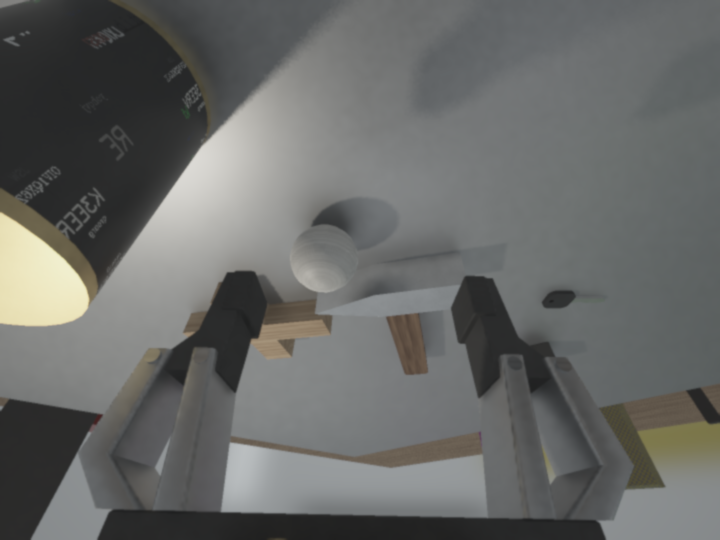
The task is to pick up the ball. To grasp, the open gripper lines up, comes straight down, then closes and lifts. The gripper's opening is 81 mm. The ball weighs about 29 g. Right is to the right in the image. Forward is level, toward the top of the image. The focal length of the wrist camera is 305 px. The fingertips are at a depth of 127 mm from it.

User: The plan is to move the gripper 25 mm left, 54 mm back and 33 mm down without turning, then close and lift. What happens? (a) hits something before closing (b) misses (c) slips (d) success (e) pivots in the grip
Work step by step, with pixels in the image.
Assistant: Open fingertips: (255, 297) and (385, 300)
Their height above the table: 54 mm
Way in: clear.
Between the pads: nothing. They close 8 mm short of it.
Answer: b

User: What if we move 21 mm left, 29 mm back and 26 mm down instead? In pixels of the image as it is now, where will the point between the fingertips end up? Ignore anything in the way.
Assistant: (321, 283)

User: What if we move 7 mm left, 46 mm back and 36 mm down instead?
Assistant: (348, 287)
